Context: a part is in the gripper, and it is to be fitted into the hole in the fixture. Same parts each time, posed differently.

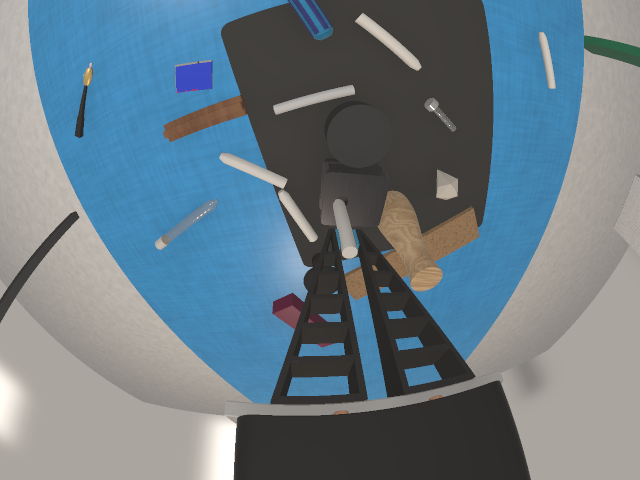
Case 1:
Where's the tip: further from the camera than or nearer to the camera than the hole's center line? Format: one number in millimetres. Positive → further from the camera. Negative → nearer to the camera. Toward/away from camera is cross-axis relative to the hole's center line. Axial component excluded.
-1.0
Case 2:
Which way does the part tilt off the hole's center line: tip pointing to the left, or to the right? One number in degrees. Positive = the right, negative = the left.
0
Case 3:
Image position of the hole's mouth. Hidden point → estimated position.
[342, 201]
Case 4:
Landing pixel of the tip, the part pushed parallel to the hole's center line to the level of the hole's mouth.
[337, 201]

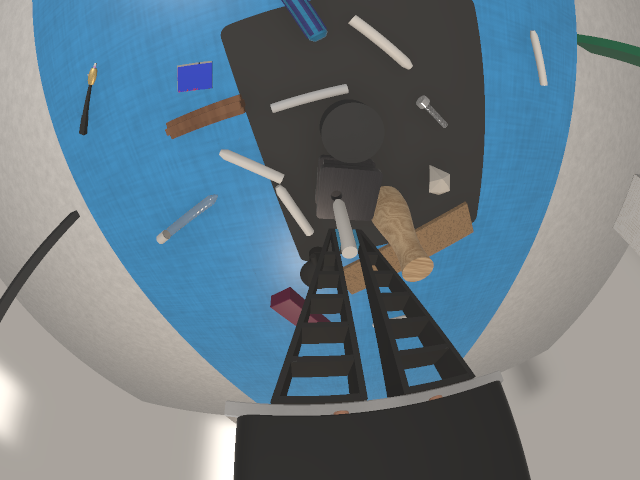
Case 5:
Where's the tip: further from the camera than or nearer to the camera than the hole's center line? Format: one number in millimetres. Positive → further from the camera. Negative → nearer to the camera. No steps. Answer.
0.0
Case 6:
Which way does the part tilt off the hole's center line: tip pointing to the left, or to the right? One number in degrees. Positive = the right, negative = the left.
0
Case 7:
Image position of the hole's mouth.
[336, 195]
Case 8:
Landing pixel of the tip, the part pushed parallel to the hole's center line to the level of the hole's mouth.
[336, 195]

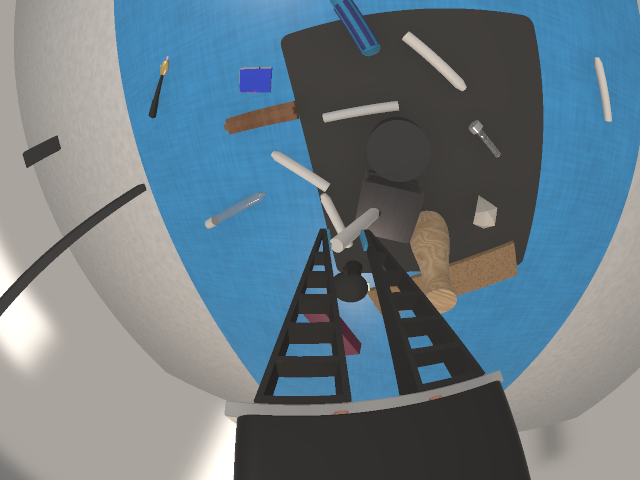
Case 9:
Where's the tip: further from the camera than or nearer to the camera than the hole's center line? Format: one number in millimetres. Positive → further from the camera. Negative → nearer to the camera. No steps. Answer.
-3.9
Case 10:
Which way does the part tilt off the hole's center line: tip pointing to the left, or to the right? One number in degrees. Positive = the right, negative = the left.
20
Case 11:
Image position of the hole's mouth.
[375, 212]
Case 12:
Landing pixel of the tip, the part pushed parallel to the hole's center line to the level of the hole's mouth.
[376, 207]

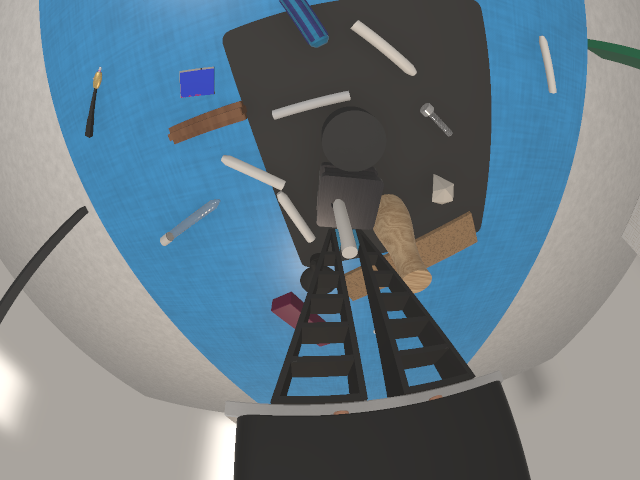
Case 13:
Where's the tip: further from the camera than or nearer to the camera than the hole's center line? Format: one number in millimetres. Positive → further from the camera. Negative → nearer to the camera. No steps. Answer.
-5.1
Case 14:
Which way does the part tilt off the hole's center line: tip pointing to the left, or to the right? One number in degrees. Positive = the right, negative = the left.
-2
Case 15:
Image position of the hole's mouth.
[336, 204]
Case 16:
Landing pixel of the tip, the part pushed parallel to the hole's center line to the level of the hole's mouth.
[337, 198]

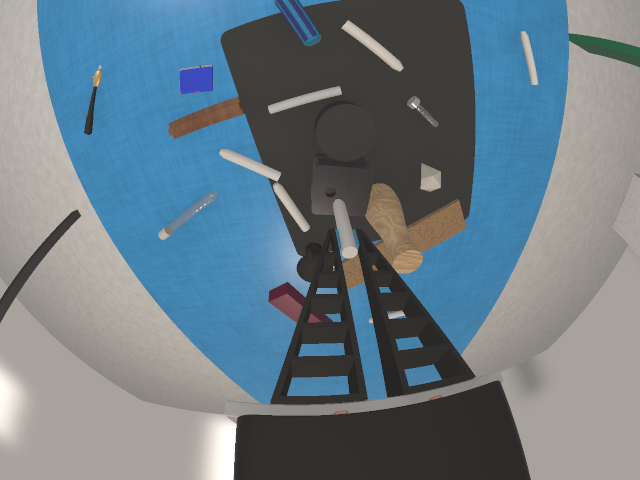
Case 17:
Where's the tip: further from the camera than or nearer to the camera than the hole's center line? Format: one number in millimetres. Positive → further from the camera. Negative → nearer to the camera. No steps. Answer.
-1.6
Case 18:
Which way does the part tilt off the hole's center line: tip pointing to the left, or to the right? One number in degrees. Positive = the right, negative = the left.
0
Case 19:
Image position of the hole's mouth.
[330, 192]
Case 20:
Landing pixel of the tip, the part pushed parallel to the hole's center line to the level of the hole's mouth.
[335, 189]

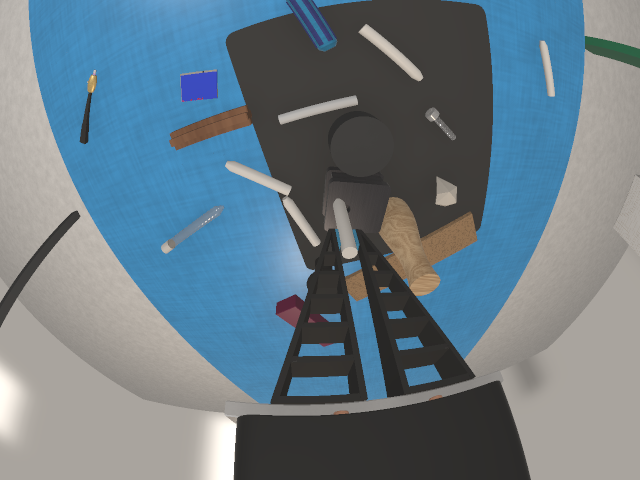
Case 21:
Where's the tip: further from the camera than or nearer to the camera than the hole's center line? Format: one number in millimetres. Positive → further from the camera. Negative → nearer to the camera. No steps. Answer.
-10.7
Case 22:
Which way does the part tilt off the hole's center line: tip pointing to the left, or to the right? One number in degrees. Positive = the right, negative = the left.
0
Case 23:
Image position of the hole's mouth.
[344, 209]
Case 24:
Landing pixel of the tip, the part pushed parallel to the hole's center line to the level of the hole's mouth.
[337, 199]
